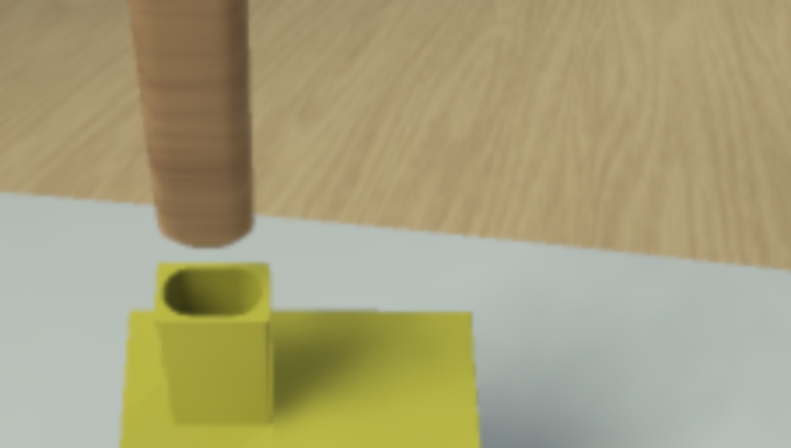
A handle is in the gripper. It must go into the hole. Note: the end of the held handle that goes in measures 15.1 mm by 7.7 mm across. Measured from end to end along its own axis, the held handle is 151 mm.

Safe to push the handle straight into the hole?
Yes. It's lined up and straight, so guide it straight in.
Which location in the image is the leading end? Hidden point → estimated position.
[207, 235]
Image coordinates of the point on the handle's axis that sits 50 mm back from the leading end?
[189, 15]
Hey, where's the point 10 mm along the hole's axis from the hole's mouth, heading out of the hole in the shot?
[209, 259]
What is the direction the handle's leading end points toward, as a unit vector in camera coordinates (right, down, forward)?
[-0.09, 0.50, 0.86]
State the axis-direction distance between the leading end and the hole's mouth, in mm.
16.8 mm
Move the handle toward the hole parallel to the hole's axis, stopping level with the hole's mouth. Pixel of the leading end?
[212, 291]
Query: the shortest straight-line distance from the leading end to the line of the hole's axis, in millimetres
0.0 mm
